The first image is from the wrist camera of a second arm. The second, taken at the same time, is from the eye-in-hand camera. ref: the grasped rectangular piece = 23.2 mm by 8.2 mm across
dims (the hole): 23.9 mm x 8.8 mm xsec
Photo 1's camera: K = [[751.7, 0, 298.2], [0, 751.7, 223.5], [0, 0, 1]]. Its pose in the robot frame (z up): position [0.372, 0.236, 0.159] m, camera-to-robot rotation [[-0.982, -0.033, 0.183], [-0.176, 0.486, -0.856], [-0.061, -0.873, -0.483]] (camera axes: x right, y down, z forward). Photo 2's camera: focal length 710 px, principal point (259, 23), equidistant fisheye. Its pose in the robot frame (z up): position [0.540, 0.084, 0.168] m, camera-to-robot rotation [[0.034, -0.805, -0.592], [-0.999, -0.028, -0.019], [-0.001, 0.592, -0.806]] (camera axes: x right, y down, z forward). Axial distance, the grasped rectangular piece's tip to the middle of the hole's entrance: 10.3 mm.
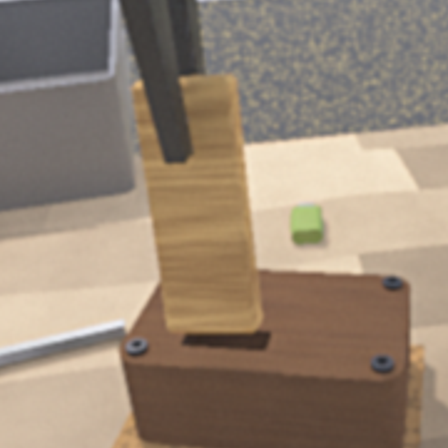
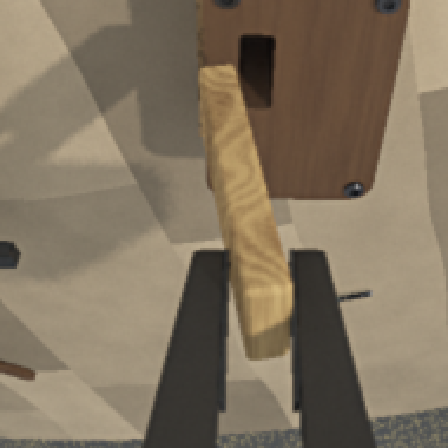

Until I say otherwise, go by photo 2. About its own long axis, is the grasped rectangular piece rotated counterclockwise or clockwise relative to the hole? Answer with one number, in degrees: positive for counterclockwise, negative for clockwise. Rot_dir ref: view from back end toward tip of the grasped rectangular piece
2.0
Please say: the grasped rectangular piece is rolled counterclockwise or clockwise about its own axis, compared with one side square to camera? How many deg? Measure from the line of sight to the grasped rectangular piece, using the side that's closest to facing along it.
clockwise, 7.1°
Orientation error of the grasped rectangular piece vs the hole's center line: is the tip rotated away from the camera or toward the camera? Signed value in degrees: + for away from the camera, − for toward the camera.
3.4
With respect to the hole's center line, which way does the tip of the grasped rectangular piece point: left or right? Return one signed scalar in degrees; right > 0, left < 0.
-10.4
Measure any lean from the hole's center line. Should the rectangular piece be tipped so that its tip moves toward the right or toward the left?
Its tip should move toward the right.
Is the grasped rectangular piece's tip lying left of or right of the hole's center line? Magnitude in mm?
left, 8.8 mm
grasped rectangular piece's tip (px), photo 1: (215, 327)
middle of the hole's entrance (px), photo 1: (226, 338)
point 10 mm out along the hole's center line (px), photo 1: (222, 308)
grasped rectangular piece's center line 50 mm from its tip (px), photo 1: (190, 132)
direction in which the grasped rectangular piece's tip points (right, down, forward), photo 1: [0.08, 0.95, 0.31]
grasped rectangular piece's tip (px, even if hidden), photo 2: (218, 103)
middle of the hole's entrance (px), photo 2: (255, 73)
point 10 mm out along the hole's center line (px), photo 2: (255, 101)
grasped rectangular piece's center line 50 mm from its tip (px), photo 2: (256, 274)
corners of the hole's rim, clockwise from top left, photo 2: (238, 34), (276, 35), (271, 109), (237, 108)
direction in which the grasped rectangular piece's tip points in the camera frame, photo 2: [-0.18, -0.54, 0.82]
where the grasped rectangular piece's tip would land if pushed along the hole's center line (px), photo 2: (219, 74)
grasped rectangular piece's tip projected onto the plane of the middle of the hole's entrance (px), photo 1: (220, 359)
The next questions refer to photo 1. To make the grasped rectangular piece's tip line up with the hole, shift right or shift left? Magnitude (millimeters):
right, 2.3 mm
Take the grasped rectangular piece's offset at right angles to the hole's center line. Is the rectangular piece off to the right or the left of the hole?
It's off to the left.
